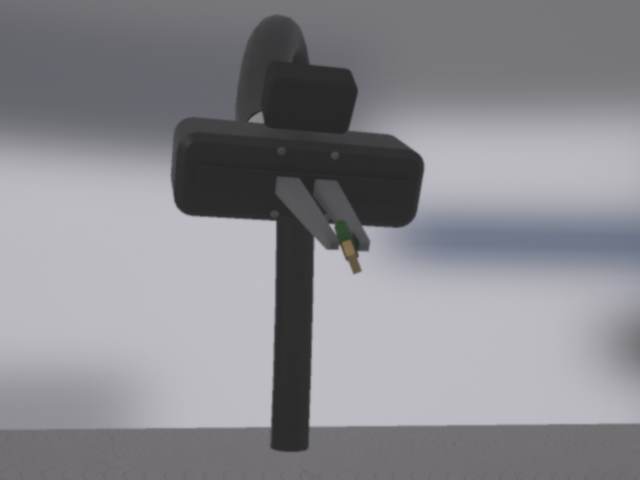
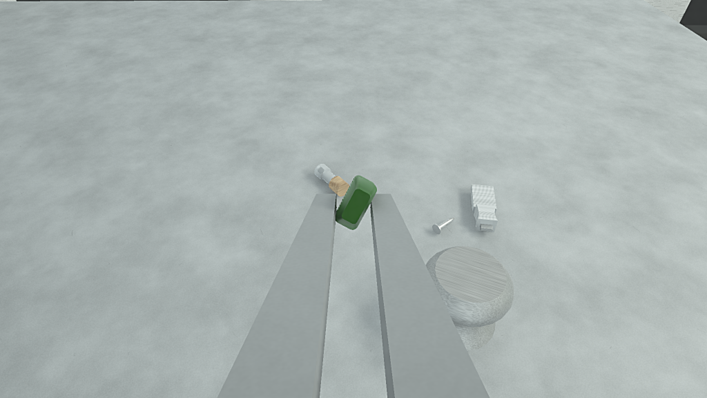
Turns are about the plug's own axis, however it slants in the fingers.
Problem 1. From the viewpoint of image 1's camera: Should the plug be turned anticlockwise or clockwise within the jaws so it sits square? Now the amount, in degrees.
clockwise, 28°

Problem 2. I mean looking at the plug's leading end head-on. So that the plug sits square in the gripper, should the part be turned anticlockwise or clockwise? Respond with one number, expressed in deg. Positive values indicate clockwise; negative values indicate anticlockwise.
28

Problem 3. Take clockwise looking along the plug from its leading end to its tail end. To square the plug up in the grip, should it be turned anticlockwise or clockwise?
clockwise

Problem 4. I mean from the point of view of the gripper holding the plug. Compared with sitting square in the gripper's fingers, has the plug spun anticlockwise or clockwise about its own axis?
clockwise
